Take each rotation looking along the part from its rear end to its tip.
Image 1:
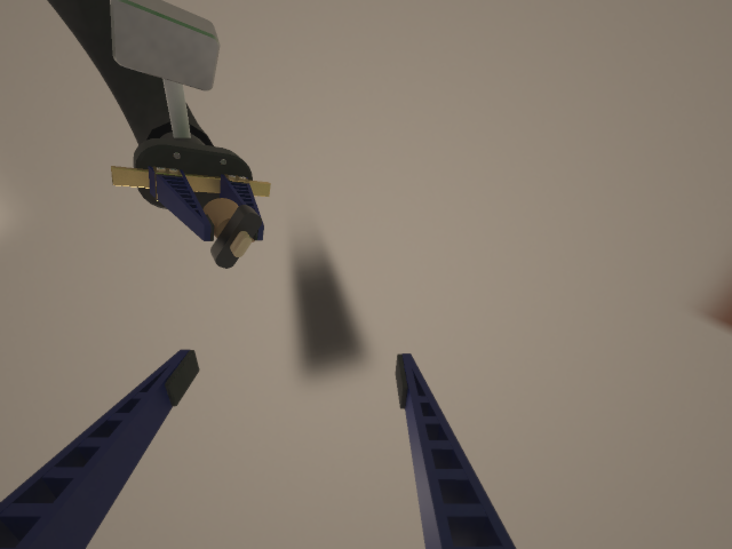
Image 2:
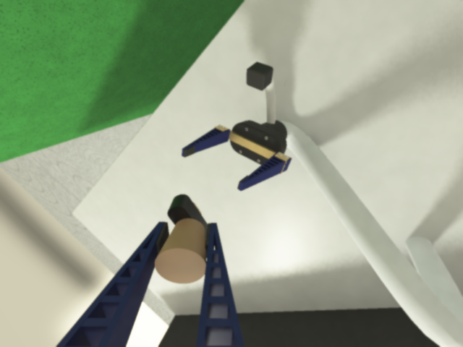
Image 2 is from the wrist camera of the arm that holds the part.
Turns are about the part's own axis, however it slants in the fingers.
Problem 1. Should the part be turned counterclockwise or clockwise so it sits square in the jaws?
clockwise
